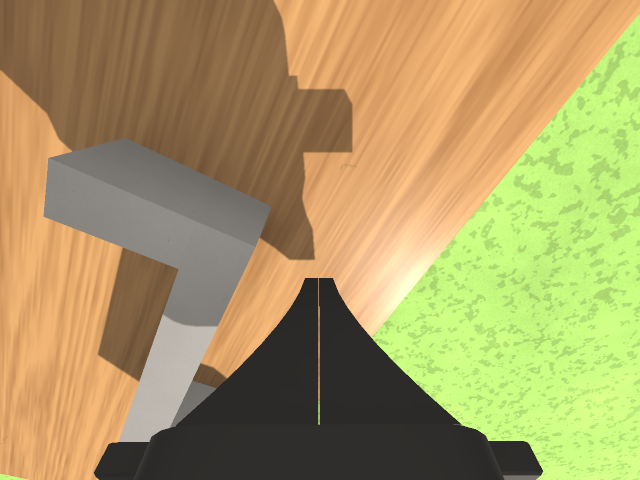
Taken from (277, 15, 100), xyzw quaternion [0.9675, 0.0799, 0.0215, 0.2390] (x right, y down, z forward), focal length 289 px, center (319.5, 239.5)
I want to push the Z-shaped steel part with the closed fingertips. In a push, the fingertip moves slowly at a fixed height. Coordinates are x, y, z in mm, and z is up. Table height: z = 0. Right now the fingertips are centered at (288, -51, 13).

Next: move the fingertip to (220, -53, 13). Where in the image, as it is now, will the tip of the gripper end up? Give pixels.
(131, 269)

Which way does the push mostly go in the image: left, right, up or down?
left

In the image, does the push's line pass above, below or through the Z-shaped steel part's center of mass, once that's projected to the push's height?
Above it

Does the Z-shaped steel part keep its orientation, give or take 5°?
No.

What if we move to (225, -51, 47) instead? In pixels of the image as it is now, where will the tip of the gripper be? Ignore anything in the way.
(73, 340)

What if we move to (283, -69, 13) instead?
(299, 323)

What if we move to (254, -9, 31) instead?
(211, 179)

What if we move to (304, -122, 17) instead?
(327, 418)

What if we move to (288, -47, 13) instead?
(320, 281)

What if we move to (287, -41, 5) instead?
(320, 255)
